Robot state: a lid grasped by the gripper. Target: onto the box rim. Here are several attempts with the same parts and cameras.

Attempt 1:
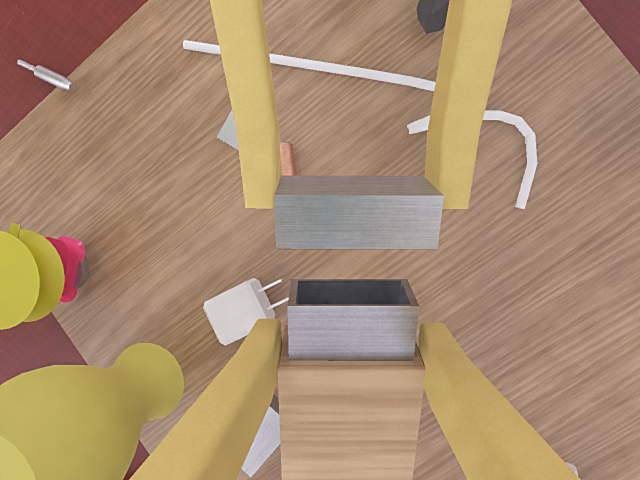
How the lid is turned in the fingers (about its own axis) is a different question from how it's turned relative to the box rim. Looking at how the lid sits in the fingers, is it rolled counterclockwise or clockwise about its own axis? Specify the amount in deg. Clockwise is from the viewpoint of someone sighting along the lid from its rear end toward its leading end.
0.0 degrees
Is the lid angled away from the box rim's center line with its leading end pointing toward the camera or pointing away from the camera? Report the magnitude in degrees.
0.0 degrees
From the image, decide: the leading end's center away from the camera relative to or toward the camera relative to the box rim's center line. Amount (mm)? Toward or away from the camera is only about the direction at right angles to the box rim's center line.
0.0 mm
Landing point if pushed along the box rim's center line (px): (351, 291)
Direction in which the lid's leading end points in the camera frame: [-0.01, 0.93, 0.37]

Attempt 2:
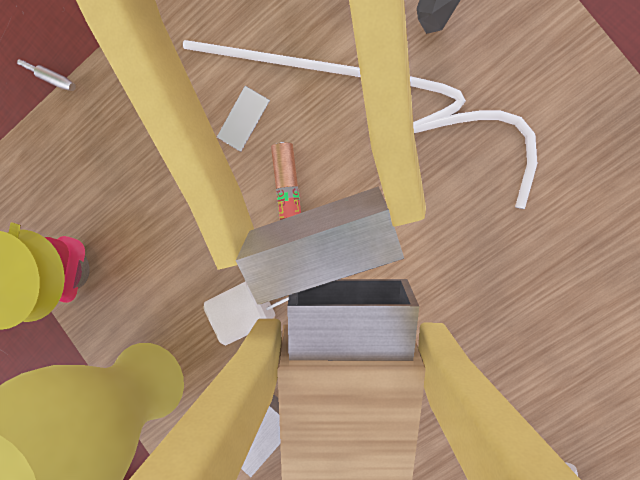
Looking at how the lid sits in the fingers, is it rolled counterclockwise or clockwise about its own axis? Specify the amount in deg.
11.6 degrees counterclockwise
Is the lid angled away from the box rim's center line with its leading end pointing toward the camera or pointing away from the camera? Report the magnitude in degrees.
1.9 degrees away
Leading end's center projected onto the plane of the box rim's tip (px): (328, 291)
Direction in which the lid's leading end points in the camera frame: [0.34, 0.87, 0.36]

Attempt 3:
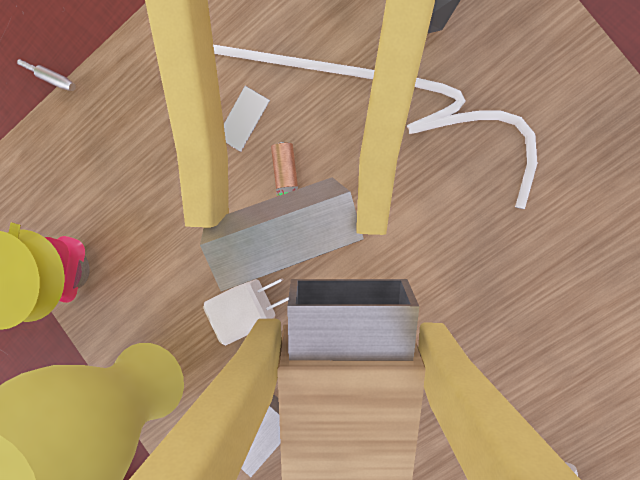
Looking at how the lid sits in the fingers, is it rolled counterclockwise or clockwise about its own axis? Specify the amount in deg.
18.2 degrees counterclockwise
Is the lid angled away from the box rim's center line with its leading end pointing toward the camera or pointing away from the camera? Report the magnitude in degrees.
0.8 degrees away
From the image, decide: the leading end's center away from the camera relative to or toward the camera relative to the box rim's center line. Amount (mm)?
4.8 mm away
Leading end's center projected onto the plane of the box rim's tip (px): (289, 284)
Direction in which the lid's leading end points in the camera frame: [0.29, 0.88, 0.37]

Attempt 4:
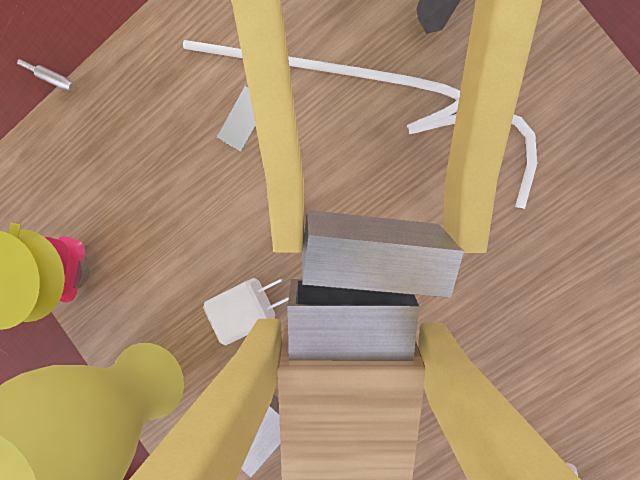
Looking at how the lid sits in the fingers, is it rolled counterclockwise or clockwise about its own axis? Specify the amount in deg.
2.4 degrees counterclockwise
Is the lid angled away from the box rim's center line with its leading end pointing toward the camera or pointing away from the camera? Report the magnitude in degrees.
1.0 degrees toward
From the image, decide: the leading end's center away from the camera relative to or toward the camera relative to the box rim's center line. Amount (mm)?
2.7 mm away
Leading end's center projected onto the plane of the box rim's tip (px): (370, 288)
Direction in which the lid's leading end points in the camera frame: [-0.13, 0.92, 0.37]

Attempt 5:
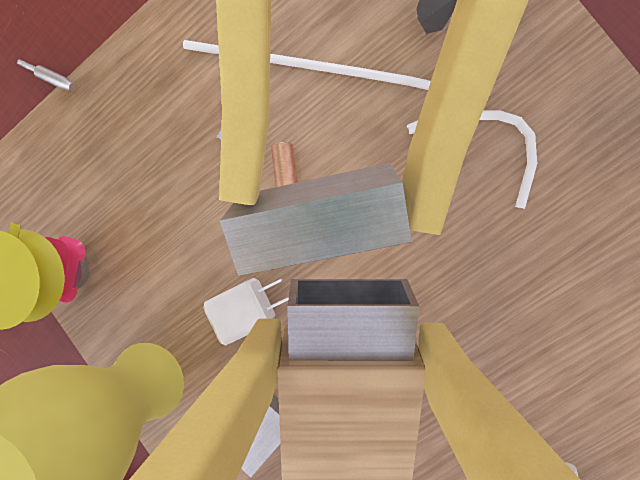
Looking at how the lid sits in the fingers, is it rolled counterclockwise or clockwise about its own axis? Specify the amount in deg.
3.7 degrees clockwise
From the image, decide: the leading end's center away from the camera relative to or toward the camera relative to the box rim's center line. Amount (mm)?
11.4 mm toward
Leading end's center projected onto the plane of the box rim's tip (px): (323, 309)
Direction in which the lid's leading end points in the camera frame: [0.22, 0.91, 0.36]

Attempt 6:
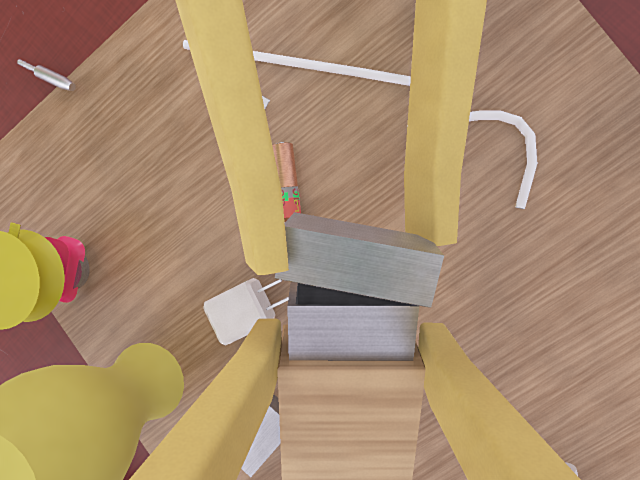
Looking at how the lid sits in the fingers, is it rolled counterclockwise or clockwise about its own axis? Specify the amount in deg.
26.5 degrees clockwise
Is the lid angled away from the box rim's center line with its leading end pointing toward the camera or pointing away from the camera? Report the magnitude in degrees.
8.6 degrees toward
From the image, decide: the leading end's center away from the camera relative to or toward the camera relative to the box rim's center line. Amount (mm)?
3.1 mm toward
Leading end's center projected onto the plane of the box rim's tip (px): (351, 296)
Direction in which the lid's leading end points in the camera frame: [-0.17, 0.96, 0.24]

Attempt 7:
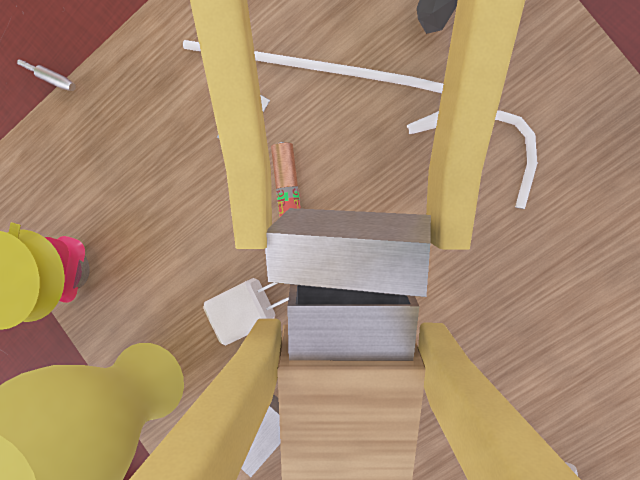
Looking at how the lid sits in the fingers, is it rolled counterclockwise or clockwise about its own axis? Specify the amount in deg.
14.8 degrees clockwise
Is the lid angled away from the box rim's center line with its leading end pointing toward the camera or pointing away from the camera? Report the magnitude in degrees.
0.2 degrees away
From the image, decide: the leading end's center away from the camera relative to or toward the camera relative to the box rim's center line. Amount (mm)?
4.2 mm toward
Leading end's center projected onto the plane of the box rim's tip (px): (349, 297)
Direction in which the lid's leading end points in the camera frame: [0.03, 0.93, 0.38]

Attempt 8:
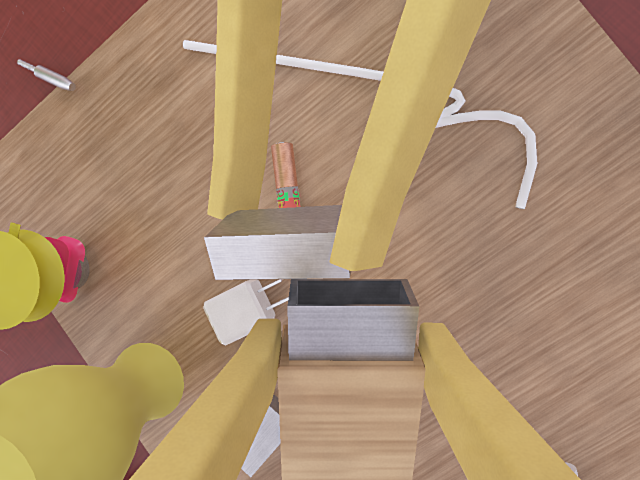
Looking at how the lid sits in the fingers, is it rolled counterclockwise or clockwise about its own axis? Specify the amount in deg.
28.6 degrees counterclockwise
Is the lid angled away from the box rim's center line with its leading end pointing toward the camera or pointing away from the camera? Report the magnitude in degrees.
2.7 degrees away
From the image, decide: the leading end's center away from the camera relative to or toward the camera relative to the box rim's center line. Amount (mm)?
11.5 mm away
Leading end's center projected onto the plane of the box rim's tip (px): (289, 275)
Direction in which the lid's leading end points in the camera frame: [0.13, 0.90, 0.41]
